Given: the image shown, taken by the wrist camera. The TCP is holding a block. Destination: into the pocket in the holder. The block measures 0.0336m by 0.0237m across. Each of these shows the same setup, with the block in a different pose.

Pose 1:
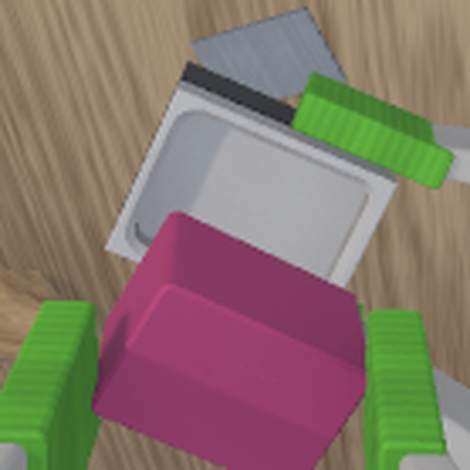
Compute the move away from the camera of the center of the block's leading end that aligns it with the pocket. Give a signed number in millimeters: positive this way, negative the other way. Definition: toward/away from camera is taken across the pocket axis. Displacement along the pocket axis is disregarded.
-6
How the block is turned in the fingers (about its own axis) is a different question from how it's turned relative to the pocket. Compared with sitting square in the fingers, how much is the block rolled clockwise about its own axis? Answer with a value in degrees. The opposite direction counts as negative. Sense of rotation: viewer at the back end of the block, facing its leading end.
29
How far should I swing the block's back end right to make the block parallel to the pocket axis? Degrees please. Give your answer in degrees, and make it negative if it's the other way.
-3
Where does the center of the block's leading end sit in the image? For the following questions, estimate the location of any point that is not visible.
(231, 308)
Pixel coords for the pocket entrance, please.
(250, 217)

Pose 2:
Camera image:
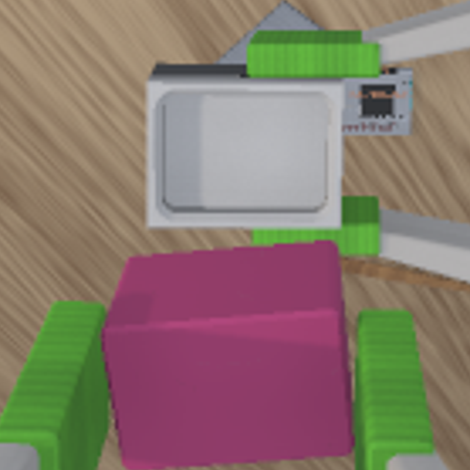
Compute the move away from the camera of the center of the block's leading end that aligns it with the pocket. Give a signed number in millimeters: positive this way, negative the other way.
-7
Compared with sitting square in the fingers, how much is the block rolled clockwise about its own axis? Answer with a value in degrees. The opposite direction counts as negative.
-7
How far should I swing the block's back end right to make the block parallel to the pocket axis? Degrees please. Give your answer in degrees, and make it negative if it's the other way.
3
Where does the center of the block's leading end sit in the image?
(239, 312)
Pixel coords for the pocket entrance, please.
(245, 157)

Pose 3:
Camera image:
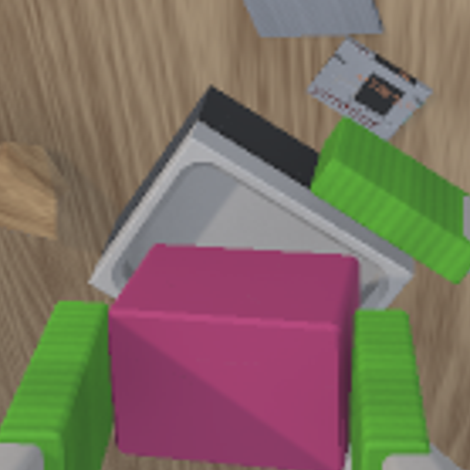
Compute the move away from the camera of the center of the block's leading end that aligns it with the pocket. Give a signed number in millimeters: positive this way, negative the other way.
-1
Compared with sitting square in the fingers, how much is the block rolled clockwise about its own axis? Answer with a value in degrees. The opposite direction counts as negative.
-3
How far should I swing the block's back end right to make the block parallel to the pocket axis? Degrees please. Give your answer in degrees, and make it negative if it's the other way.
7
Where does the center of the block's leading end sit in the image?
(256, 315)
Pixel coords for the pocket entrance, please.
(249, 280)
